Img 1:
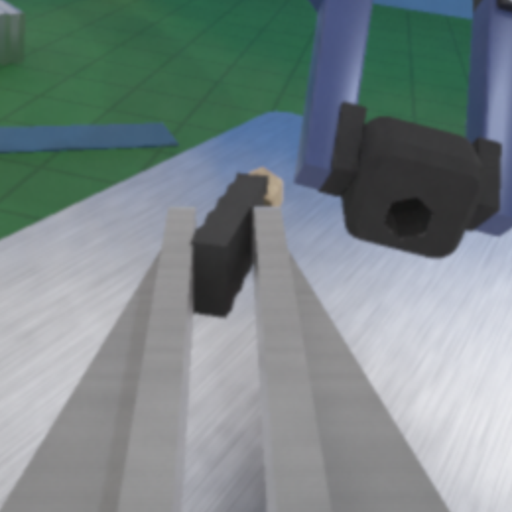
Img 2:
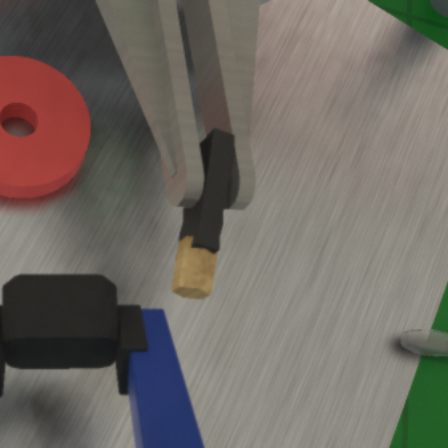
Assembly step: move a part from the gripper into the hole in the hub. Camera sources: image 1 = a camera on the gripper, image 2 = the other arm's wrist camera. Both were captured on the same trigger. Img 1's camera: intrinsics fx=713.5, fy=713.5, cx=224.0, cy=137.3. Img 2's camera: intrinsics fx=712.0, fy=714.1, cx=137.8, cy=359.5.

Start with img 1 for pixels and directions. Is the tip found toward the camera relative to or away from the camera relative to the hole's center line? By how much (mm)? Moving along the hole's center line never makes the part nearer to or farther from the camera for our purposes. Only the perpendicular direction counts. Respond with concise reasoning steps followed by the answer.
Img 1: tip at x=262, y=188, hole at x=408, y=218
Img 2: tip at x=190, y=293, hole at x=62, y=295
Let g be the gap along the axis, d the offset away from img 1's camera, and s the offset to the right in img 1
s ≈ -30.3 mm
In img 1 it looks -13.6 mm out along the axis: 0.52 g + 0.84 d + 0.15 s = -13.6
In img 2 it looks 0.6 mm out along the axis: 0.93 g - 0.34 d + 0.15 s = 0.6
Solving: g = 1.3 mm, d = -11.6 mm
So: Toward, 11.6 mm
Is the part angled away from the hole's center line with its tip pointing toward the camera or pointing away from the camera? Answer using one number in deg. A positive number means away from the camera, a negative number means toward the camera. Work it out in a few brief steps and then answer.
Tip at x=262, y=188
30 mm back along its center line: x=227, y=247
If it were straight, that would be at x=255, y=269
The difference has a component of 22.1 px toward the camera
At about 4.82 px/mm, that's 22.1 / 4.82 = 4.6 mm
Its rear end leans asin(4.6 / 30) = 9° that way, so its tip points away from the camera
So: 9
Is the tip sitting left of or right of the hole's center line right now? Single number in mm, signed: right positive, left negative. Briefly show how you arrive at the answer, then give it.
Tip at x=262, y=188, hole at x=408, y=218
Gap along the axis ≈ 1.2 mm
Pushed straight in, it lands at x=262, y=186
Its miss has a component of 141.2 px left
Scale that way ≈ 4.66 px/mm
Offset = 141.2 / 4.66 = 30.3 mm
So: -30.3
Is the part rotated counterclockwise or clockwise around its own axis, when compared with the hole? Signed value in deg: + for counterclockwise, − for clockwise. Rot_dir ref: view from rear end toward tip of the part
14
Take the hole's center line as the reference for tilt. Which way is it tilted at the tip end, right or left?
right
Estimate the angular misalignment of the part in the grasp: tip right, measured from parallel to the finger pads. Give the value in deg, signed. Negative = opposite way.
15
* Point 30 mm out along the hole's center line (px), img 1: x=433, y=304
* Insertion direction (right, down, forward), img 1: [0.09, -0.41, 0.91]
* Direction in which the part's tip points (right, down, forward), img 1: [0.25, -0.28, 0.93]
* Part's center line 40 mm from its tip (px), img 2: x=212, y=151
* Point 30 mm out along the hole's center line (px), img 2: x=61, y=187
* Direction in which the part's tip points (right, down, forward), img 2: [-0.16, 0.96, -0.22]
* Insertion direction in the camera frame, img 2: [0.04, 0.96, -0.28]
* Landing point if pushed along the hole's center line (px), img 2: x=191, y=297
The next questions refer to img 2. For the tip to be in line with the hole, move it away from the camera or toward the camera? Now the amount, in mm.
Toward, 4.6 mm
